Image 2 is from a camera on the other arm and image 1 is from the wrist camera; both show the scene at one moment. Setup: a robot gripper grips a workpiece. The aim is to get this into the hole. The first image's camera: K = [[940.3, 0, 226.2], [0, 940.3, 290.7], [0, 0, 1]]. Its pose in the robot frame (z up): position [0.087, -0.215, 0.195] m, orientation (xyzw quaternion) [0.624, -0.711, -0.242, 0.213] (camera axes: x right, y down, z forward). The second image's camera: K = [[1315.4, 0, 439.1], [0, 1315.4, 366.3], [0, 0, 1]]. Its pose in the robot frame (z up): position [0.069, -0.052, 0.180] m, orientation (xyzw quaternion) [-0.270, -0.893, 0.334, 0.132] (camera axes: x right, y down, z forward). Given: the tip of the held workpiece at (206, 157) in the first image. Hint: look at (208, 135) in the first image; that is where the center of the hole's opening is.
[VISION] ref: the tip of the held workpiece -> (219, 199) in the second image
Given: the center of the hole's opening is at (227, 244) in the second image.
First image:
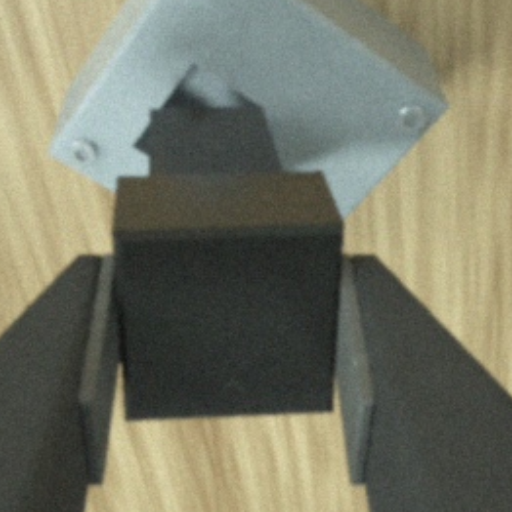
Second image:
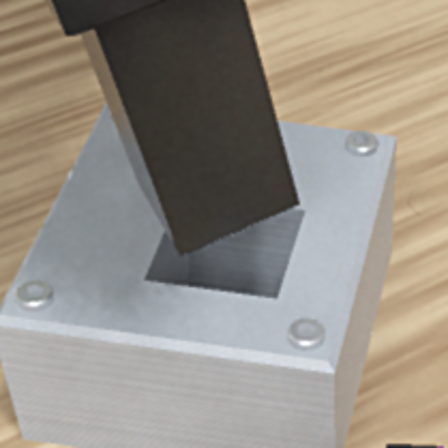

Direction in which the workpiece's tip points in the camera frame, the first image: [-0.07, -0.47, 0.88]
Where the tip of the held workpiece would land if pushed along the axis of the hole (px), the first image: (207, 132)
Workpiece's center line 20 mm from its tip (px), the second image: (186, 99)
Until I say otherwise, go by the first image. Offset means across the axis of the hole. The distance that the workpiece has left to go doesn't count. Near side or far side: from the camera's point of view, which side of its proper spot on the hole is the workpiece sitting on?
Near side
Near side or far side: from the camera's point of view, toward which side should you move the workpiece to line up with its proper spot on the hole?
Far side
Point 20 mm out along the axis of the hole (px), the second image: (218, 148)
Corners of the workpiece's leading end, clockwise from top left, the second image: (149, 190), (250, 148), (292, 208), (186, 254)
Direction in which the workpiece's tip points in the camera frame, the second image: [0.12, 0.65, 0.75]
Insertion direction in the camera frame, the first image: [0.00, -0.61, 0.79]
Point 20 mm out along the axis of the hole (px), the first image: (206, 188)
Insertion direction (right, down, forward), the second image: [-0.05, 0.67, 0.74]
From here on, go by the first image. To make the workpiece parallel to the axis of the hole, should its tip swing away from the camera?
No
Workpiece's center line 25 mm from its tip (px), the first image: (213, 210)
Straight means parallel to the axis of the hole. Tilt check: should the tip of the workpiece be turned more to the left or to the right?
right
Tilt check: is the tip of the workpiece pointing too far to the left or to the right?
left
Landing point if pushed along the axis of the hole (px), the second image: (223, 245)
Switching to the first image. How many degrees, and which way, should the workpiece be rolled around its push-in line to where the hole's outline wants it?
35° clockwise.
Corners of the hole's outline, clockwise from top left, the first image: (193, 62), (286, 123), (221, 201), (131, 146)
